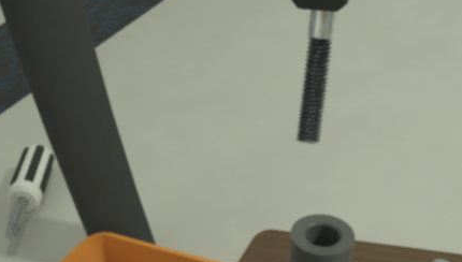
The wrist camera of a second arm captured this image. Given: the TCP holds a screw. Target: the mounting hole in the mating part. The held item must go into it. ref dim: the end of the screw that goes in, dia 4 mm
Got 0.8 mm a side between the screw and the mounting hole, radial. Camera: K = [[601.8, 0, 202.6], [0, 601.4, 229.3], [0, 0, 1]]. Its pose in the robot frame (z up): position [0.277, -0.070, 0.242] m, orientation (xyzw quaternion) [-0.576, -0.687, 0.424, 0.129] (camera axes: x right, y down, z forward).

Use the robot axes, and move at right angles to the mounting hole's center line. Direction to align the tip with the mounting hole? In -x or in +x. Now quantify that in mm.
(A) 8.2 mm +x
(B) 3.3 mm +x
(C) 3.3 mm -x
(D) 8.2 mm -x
A
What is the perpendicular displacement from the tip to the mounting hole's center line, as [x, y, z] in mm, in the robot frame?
[8.2, 4.9, -0.7]
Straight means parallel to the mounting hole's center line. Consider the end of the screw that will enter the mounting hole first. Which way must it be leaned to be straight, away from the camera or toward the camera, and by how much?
Away from the camera, 18.4°
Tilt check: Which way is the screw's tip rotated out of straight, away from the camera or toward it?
The tip is rotated 18.4° toward the camera.
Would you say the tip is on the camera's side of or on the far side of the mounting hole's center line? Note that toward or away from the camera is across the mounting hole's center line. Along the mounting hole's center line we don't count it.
Far side
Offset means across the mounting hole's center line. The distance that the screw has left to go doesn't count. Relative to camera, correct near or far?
Near
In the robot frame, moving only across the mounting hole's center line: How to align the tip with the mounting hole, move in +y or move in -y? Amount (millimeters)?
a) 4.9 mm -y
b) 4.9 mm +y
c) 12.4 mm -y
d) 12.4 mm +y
b
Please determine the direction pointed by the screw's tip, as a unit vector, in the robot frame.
[0.39, -0.23, -0.89]
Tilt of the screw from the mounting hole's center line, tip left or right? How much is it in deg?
0.9° left
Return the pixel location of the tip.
(308, 140)
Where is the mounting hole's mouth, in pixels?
(322, 234)
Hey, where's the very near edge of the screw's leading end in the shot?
(307, 143)
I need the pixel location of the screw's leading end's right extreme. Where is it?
(320, 142)
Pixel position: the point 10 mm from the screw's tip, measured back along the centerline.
(315, 77)
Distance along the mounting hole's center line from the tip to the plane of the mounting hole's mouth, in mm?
11.9 mm
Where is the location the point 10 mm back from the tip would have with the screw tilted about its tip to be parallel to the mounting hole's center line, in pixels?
(313, 83)
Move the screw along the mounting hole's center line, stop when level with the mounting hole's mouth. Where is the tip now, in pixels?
(302, 199)
